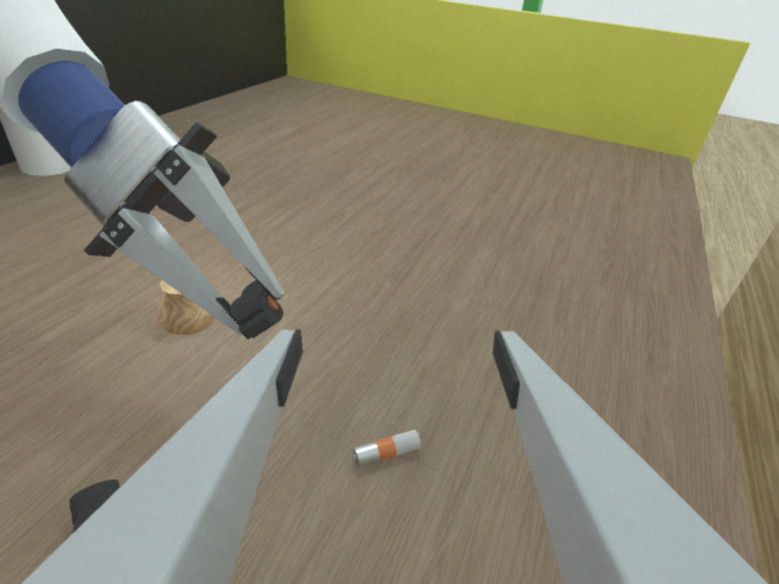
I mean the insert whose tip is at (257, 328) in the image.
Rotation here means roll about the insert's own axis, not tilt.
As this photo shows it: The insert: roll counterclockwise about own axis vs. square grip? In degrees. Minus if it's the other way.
-13
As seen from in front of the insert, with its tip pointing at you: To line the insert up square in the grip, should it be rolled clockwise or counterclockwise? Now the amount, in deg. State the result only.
13° counterclockwise
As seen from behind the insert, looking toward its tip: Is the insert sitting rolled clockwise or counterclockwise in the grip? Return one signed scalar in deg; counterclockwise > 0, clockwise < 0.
13
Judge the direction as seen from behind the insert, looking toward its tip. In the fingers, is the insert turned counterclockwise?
yes
